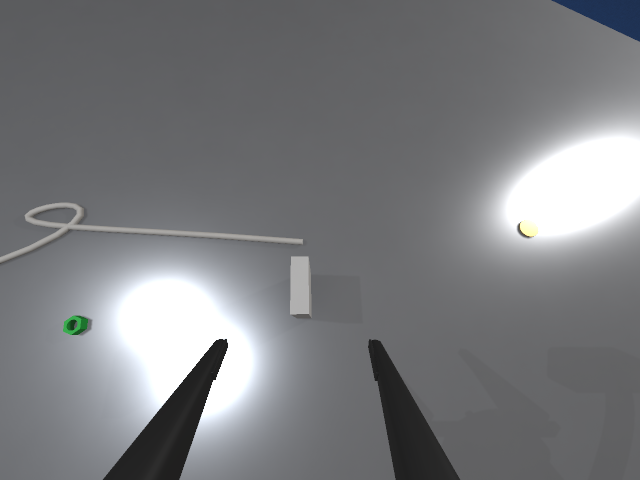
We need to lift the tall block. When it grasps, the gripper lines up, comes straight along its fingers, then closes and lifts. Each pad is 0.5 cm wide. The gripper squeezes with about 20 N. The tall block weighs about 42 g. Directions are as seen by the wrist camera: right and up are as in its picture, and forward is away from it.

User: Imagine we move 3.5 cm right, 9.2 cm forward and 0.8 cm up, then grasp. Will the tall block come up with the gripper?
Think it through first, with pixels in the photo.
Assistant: Open fingertips: (309, 290) and (391, 290)
Their height above the table: 5.8 cm
Way in: a finger hits the tall block at (306, 310).
Answer: No.
